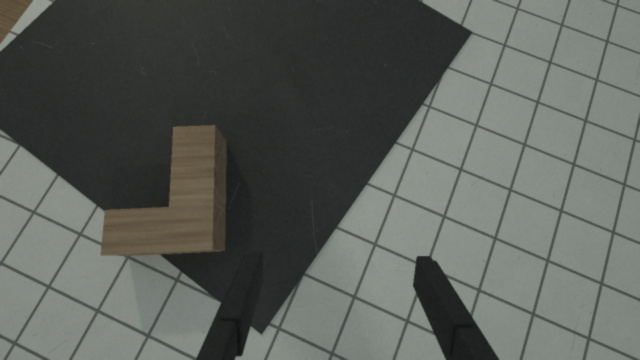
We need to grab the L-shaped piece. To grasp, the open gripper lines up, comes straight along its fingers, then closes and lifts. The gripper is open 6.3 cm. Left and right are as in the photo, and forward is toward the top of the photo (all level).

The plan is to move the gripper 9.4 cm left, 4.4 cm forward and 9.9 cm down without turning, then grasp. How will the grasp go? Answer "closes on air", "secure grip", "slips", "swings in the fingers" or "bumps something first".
bumps something first

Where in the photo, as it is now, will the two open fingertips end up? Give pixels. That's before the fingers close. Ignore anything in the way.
(156, 202) and (243, 205)

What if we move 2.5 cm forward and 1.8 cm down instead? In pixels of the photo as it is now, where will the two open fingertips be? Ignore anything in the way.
(270, 212) and (400, 216)

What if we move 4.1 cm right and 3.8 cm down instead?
(352, 265) and (471, 269)

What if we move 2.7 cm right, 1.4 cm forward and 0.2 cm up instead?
(327, 233) and (476, 238)

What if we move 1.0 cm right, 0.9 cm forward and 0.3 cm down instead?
(287, 245) and (433, 249)

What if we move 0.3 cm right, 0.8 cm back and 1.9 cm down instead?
(274, 283) and (410, 286)

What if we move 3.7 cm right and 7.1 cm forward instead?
(348, 110) and (483, 114)

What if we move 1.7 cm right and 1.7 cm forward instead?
(305, 225) and (452, 229)
